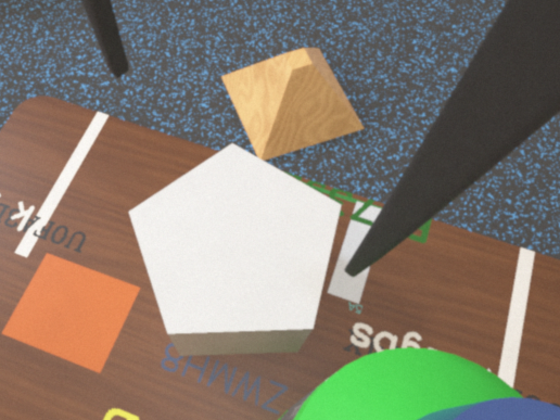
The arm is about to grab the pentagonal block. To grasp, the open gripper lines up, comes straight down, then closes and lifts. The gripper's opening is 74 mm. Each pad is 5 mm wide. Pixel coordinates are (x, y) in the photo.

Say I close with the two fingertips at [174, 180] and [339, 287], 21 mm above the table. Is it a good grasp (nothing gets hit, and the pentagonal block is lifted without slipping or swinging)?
Yes.
